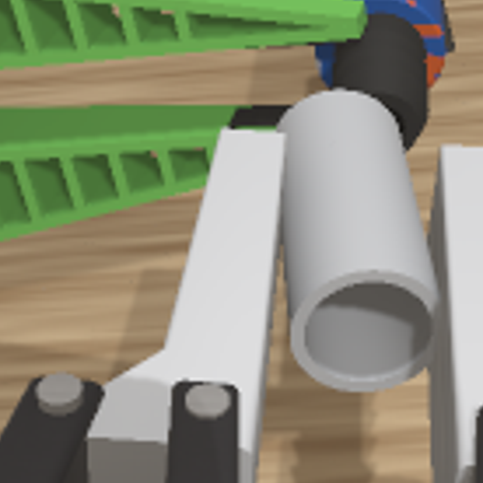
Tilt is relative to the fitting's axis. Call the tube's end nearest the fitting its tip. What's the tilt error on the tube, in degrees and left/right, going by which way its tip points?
7° left
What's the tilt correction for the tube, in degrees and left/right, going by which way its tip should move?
7° right
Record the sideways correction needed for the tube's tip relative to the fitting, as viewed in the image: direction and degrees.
Right, 7°
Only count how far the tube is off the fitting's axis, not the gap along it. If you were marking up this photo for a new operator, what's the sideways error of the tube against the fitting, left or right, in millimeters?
Left, 6.5 mm
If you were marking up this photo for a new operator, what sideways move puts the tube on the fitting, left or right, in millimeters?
Right, 6.5 mm
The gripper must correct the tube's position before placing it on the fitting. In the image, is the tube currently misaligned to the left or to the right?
To the left
